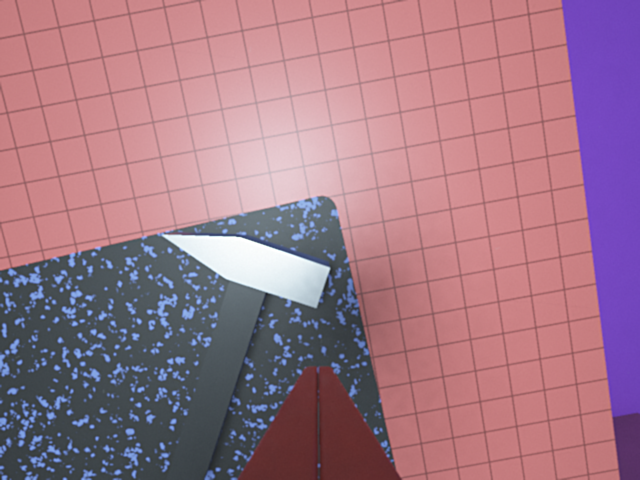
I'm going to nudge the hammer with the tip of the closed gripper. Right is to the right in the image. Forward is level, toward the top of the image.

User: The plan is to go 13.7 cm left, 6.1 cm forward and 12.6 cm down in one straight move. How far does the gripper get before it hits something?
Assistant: All the way
